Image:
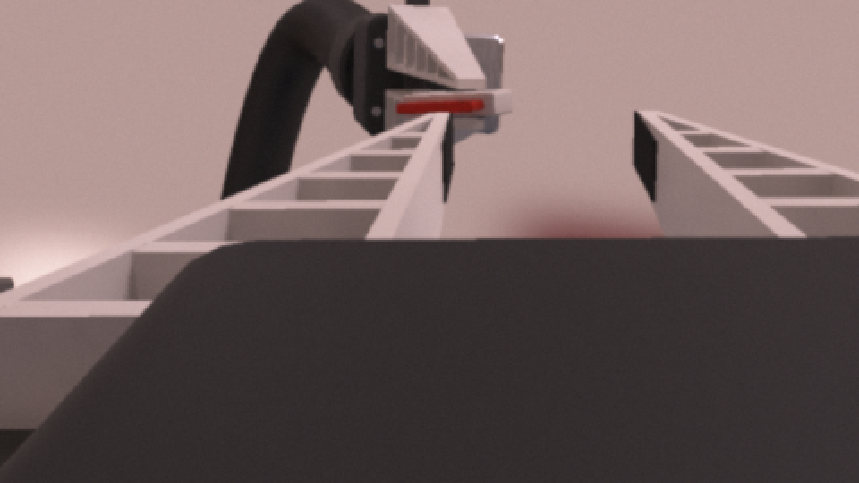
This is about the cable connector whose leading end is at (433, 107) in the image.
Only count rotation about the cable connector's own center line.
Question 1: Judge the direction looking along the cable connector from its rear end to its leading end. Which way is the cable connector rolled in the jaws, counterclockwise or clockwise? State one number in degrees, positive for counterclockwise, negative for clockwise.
-7

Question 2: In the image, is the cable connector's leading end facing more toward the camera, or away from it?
Toward

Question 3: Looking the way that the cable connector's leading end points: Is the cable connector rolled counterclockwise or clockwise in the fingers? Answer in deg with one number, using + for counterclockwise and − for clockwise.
-7

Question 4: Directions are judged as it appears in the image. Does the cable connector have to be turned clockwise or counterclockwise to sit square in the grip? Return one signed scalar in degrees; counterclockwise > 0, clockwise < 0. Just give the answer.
-7
